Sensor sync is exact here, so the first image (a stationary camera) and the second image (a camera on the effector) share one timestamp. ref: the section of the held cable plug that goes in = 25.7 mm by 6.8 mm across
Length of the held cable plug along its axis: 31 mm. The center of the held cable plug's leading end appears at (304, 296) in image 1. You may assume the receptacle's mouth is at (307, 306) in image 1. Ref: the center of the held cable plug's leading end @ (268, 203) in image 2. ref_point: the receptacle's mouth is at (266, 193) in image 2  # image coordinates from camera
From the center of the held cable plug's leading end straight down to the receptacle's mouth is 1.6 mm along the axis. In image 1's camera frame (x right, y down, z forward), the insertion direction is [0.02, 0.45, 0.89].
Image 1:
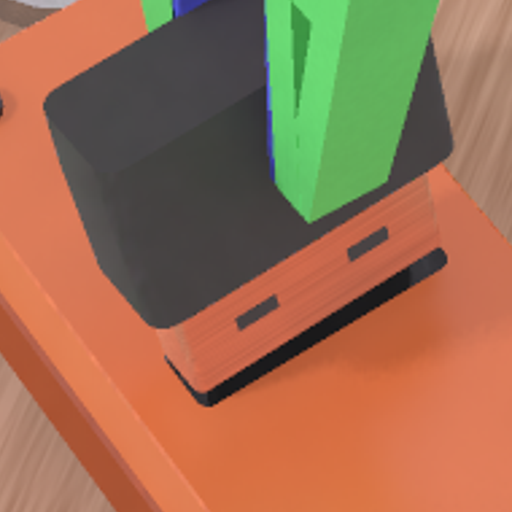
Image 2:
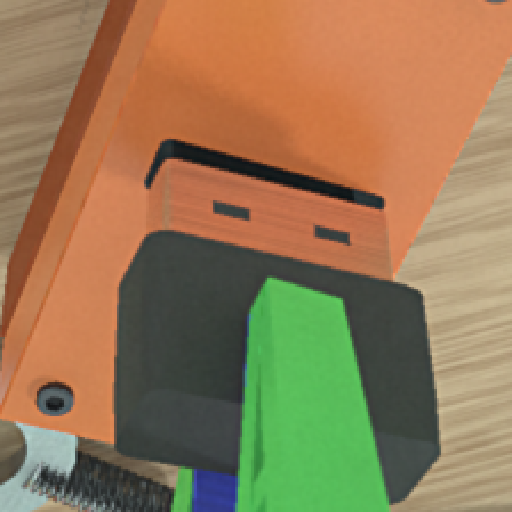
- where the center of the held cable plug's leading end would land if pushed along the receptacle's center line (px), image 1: (304, 306)

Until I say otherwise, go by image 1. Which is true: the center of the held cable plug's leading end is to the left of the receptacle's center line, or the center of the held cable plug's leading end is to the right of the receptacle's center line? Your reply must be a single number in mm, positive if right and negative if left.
0
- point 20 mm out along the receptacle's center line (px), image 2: (280, 311)

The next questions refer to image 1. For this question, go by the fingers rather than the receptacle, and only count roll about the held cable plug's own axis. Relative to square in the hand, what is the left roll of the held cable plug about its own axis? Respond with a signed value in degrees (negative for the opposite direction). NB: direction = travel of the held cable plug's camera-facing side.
0

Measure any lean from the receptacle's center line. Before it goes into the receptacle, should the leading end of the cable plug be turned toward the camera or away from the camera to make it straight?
away
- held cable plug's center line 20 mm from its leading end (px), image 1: (258, 141)
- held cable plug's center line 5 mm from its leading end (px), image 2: (269, 238)
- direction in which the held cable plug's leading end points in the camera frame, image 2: [-0.06, -0.67, 0.74]
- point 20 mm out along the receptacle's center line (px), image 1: (298, 179)
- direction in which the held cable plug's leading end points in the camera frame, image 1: [0.17, 0.57, 0.81]
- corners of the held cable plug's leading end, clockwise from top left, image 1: (160, 350), (404, 199), (446, 243), (200, 397)

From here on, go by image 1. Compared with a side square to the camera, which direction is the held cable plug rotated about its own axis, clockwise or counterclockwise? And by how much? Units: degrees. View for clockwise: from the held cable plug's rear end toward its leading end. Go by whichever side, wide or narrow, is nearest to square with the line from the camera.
20° counterclockwise
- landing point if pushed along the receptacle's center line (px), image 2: (267, 194)

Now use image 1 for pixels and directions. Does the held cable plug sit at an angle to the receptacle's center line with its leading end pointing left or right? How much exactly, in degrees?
8° right
